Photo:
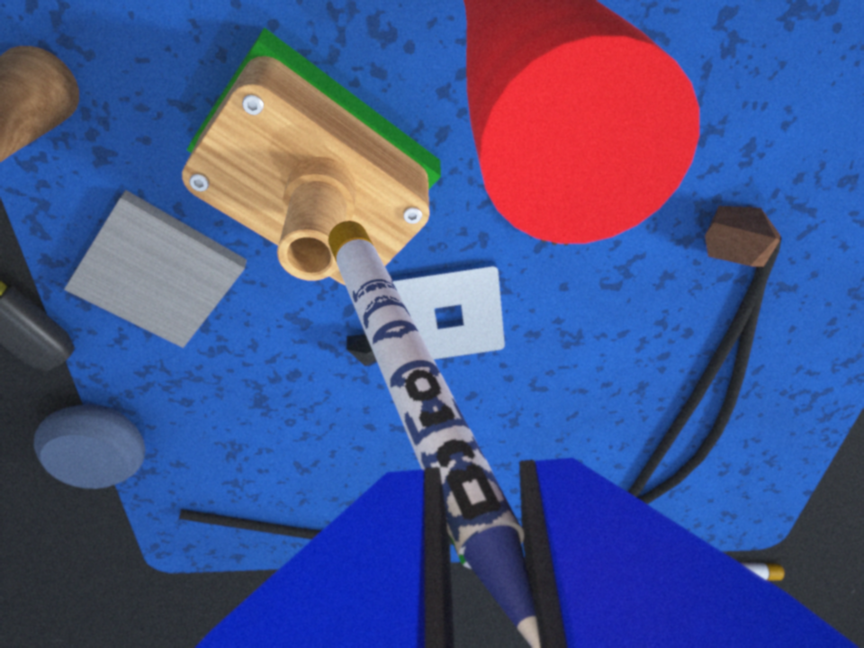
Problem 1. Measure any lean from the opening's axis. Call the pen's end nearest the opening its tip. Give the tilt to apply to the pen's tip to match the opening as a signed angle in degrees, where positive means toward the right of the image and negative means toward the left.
+15°
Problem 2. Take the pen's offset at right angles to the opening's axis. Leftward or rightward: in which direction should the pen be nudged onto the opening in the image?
Leftward
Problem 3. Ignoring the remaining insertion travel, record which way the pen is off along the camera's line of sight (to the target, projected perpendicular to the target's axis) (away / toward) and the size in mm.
Toward, 15 mm
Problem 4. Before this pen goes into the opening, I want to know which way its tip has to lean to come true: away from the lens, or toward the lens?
Toward the lens
